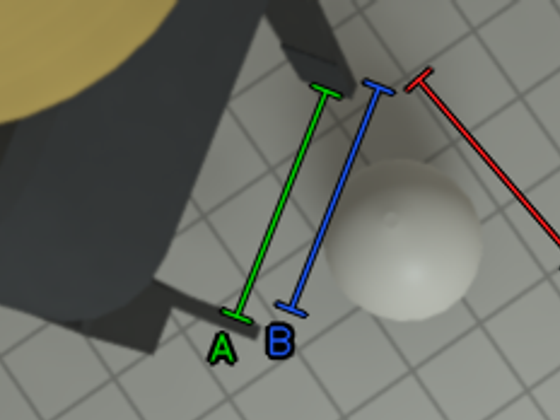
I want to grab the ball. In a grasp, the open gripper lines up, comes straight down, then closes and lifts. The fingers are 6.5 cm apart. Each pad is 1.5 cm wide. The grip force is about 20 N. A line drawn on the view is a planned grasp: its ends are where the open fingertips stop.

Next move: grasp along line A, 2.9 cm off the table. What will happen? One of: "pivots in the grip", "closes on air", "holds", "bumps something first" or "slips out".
closes on air
